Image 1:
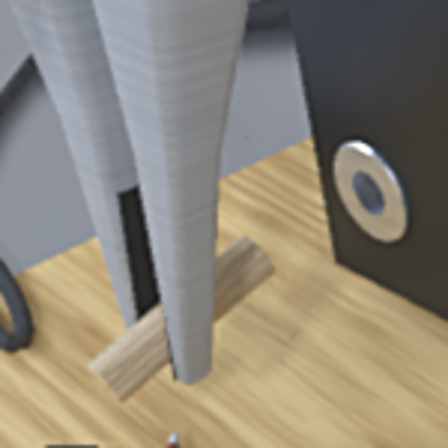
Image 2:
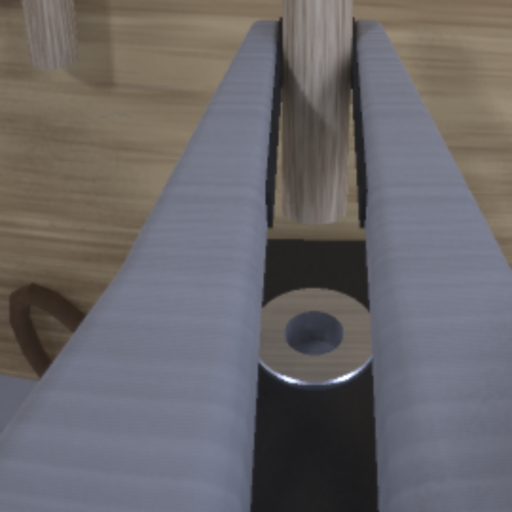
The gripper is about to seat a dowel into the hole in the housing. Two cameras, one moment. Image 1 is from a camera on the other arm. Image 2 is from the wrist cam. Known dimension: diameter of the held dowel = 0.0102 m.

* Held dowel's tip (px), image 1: (257, 254)
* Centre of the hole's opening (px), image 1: (368, 193)
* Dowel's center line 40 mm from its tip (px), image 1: (103, 385)
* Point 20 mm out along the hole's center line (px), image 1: (296, 233)
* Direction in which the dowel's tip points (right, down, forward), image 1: [0.64, -0.60, 0.49]
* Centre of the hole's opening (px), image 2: (314, 332)
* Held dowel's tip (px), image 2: (314, 209)
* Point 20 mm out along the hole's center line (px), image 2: (314, 255)
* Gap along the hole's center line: 30.1 mm
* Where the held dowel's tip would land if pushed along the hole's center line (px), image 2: (313, 332)
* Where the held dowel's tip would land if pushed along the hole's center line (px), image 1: (368, 193)
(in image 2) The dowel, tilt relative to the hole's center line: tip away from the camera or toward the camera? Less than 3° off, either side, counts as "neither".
Toward
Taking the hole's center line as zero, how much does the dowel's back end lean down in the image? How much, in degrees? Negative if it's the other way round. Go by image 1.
11
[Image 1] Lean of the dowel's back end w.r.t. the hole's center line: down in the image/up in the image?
Down
